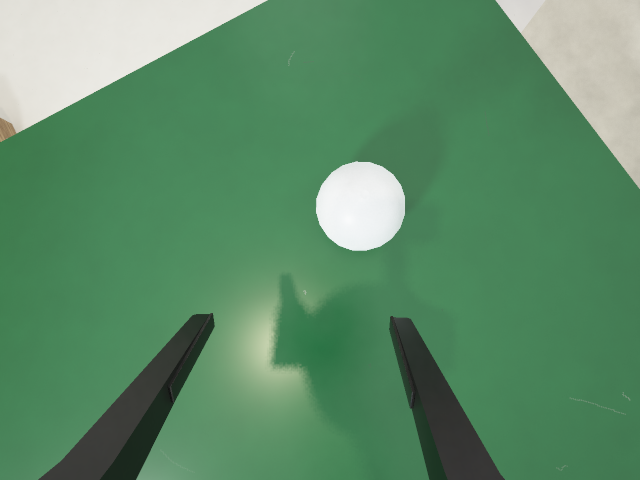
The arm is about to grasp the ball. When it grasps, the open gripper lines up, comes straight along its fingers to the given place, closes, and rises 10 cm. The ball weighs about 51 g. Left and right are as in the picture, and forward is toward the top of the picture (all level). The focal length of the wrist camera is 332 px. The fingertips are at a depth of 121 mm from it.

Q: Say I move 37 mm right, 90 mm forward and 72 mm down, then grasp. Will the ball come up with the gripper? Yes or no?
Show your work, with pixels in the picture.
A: Open fingertips: (320, 159) and (425, 160)
Their height above the table: 33 mm
Way in: clear.
The fingers overlap it by 21 mm from their tips.
They meet a corner or a slope.
That's too steep for friction to hold.
Answer: No

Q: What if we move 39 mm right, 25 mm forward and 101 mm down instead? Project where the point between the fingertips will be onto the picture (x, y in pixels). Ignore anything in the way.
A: (372, 269)

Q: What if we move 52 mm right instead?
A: (446, 321)

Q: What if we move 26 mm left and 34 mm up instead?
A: (194, 333)

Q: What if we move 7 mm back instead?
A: (301, 340)

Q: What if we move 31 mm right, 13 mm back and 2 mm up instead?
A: (389, 360)

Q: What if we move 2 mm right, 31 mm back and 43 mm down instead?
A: (311, 379)

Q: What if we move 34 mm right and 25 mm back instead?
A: (398, 394)

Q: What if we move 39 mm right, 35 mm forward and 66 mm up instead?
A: (489, 160)
